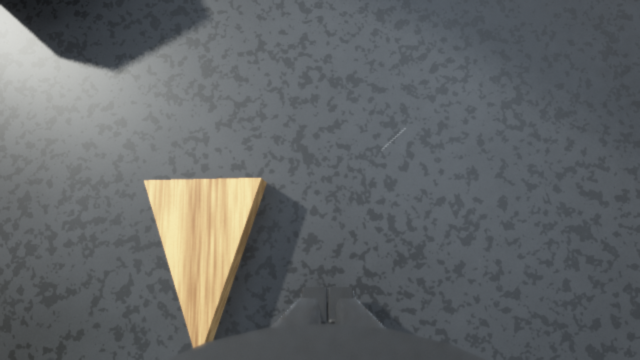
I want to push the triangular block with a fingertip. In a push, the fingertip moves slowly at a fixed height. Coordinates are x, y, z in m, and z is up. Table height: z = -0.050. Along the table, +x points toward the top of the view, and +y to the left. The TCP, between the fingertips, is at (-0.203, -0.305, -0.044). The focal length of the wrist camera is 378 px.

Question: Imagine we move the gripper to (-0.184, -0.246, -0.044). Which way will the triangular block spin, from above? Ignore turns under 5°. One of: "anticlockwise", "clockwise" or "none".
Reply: clockwise

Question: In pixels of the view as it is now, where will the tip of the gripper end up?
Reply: (173, 244)

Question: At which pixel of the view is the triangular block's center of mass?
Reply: (206, 237)

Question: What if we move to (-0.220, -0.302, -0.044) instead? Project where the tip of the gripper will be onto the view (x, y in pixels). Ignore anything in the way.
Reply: (321, 345)
